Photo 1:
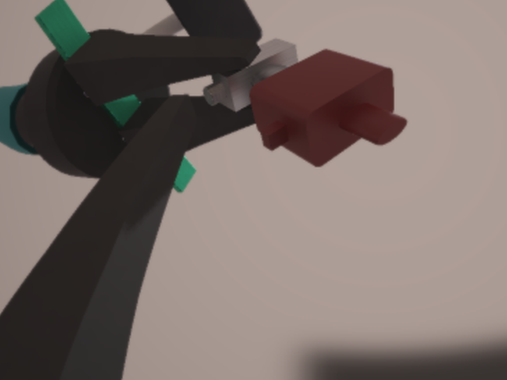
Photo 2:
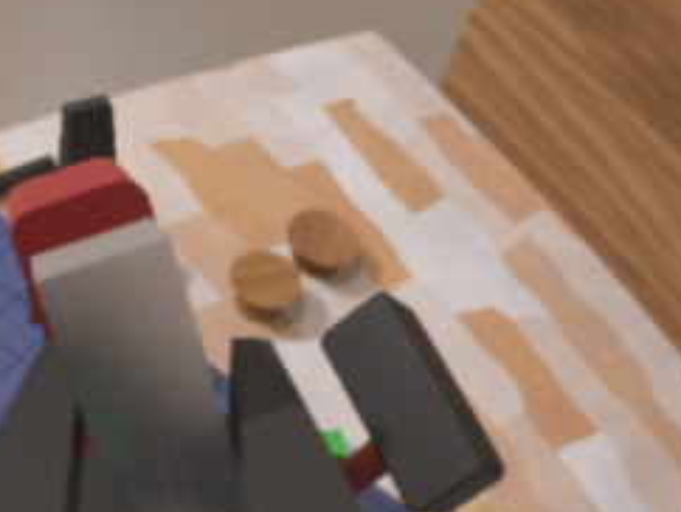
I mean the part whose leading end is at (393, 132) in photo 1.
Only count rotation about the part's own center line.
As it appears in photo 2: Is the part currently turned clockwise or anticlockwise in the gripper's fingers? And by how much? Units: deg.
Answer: Anticlockwise, 17 degrees
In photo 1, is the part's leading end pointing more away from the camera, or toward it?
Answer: Toward
